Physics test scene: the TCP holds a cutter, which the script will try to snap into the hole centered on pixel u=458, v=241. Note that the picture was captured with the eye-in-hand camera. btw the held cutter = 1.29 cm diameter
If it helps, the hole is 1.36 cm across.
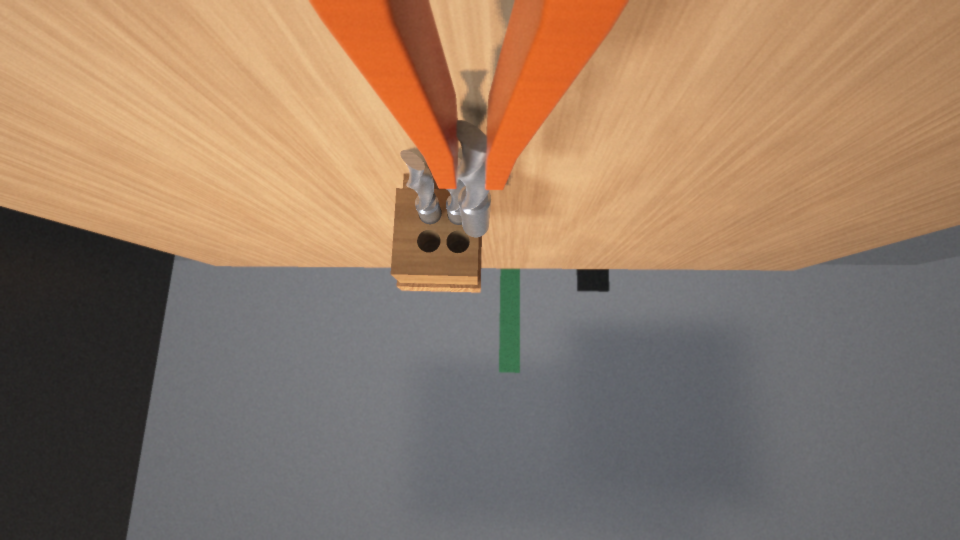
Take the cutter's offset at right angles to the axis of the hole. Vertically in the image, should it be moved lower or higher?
Higher
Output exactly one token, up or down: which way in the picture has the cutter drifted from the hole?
down
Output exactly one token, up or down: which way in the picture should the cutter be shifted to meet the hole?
up
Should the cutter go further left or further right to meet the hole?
left
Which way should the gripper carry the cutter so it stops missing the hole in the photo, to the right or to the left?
It should carry it to the left.
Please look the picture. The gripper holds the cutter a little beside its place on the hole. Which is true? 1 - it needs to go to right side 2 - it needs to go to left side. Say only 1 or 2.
2
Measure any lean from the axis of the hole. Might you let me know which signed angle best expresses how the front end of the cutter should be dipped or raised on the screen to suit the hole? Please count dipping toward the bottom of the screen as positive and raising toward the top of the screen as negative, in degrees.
+2°
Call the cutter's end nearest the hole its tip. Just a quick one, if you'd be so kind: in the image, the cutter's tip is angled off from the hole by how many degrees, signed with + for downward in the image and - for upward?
-2°
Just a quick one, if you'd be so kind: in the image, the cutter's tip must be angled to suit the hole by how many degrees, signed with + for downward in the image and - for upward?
+2°
